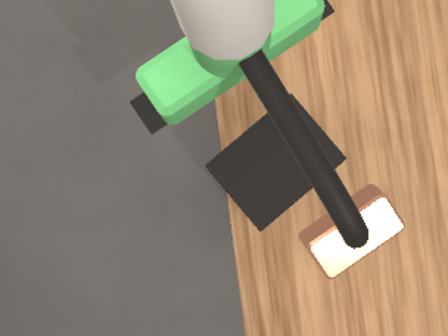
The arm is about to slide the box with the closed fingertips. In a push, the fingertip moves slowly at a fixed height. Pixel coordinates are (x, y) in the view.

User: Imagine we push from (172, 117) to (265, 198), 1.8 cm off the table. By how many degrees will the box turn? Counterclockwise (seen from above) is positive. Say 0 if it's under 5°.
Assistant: 41
